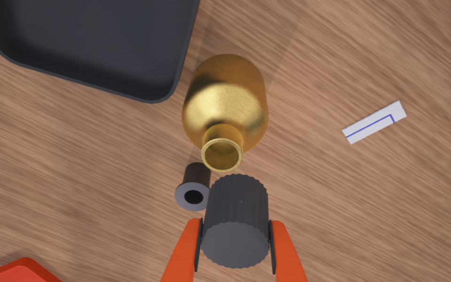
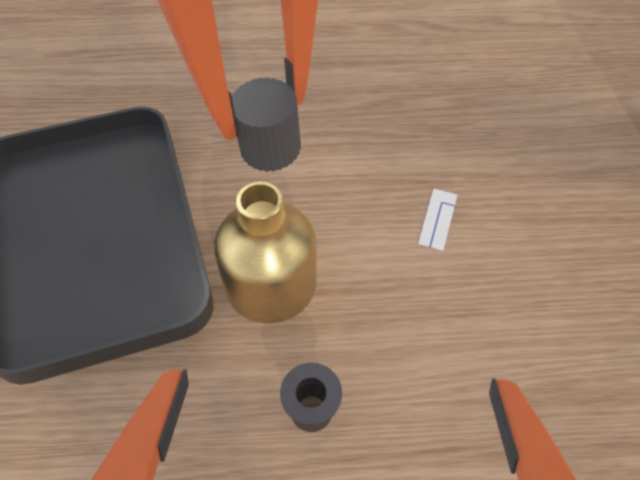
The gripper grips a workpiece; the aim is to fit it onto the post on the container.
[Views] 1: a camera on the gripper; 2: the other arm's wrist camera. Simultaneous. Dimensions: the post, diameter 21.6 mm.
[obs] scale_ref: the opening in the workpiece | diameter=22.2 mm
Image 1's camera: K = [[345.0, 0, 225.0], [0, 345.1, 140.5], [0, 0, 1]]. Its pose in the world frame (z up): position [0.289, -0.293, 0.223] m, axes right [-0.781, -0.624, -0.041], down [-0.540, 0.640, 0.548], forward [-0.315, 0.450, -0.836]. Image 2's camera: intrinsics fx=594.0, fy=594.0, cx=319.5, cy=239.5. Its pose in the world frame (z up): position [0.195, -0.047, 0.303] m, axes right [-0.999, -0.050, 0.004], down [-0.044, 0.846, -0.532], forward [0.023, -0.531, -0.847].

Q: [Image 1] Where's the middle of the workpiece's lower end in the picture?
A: x=238, y=196

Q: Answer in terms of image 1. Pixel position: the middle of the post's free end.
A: x=221, y=156

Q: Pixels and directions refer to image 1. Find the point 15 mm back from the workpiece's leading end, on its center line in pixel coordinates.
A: x=236, y=222

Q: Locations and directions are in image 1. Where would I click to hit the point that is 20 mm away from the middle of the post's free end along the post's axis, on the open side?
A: x=219, y=181

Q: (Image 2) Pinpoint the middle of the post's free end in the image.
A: x=259, y=199

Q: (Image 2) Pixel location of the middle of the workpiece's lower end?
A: x=270, y=147

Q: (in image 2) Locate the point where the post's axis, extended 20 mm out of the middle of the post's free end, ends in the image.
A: x=255, y=172

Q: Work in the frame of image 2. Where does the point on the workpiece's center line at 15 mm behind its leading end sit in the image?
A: x=266, y=123

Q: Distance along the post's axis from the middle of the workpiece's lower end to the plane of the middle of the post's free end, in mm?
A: 30.2 mm

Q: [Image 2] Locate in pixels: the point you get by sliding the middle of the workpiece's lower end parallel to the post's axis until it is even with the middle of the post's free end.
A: x=274, y=190

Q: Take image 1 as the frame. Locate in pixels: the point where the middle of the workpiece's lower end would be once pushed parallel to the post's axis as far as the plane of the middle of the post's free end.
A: x=238, y=156

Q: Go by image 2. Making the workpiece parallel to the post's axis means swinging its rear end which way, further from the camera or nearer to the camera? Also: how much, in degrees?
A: further, 1 deg

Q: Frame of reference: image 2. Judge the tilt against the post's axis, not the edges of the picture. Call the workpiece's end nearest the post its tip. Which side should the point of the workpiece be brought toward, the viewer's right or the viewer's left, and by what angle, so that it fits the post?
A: The viewer's left, 2°

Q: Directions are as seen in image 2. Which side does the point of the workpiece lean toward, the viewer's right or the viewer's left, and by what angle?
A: The viewer's right, 2°

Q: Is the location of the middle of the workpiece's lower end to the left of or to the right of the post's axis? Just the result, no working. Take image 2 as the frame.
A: right

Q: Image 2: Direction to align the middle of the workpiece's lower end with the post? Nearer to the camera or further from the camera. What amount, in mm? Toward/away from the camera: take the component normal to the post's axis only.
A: nearer, 4.3 mm

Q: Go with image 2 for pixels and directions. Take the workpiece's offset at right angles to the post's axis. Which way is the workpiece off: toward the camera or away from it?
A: Away from the camera, 4.3 mm.
